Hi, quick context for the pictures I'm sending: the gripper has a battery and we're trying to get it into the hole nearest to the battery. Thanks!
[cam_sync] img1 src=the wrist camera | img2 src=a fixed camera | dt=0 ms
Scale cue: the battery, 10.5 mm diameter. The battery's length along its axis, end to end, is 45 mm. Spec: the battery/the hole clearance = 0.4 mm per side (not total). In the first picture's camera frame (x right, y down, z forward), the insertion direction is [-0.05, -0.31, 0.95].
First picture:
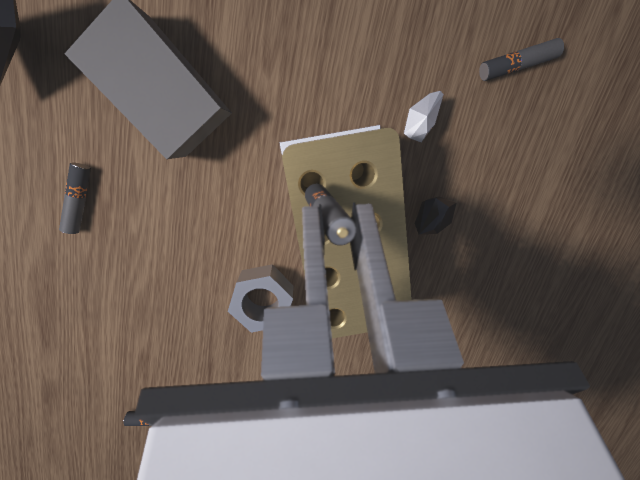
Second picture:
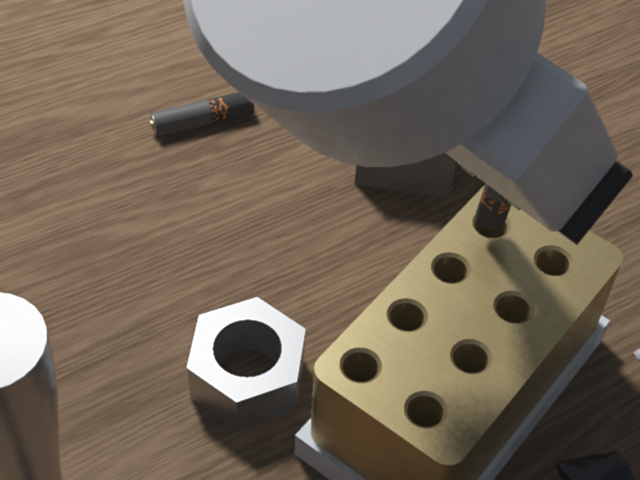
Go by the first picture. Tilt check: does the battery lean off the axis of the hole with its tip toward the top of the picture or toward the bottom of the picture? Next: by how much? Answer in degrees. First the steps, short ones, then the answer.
Tip at (315, 194)
30 mm back along its center line: (331, 217)
If it were straight, that would be at (320, 207)
The difference has a component of 10.0 px toward the bottom of the picture
At about 2.63 px/mm, that's 10.0 / 2.63 = 3.8 mm
Its tail end leans asin(3.8 / 30) = 7° that way, so its tip points toward the top of the picture
So: 7 degrees up

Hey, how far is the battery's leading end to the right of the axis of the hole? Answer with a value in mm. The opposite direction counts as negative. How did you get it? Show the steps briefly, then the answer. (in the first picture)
Tip at (315, 194), hole at (312, 184)
Gap along the axis ≈ 8.2 mm
Pushed straight in, it lands at (314, 191)
Its miss has a component of 2.8 px to the right
Scale that way ≈ 2.06 px/mm
Offset = 2.8 / 2.06 = 1.4 mm
So: 1.4

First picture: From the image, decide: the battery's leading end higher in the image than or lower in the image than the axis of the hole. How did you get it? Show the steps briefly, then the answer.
Tip at (315, 194), hole at (312, 184)
Gap along the axis ≈ 8.2 mm
Pushed straight in, it lands at (314, 191)
Its miss has a component of 7.9 px toward the bottom of the picture
Scale that way ≈ 2.07 px/mm
Offset = 7.9 / 2.07 = 3.8 mm
So: Lower

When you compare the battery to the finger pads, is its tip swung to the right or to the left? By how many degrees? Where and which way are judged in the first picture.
8 degrees left

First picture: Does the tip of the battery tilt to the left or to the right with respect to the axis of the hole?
Left

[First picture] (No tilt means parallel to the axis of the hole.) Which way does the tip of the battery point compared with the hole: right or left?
Left
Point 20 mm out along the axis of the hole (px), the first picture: (314, 190)
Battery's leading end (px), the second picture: (490, 216)
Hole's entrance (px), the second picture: (491, 223)
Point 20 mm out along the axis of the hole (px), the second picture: (500, 186)
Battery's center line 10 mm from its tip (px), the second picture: (495, 202)
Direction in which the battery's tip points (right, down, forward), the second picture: [-0.04, 0.46, 0.89]
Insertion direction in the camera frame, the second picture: [-0.04, 0.62, 0.78]
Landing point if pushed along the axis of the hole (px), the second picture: (487, 231)

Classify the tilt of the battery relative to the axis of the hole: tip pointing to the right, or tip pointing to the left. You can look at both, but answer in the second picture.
Left

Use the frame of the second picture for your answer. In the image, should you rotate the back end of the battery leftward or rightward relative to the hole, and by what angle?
Leftward, 3°
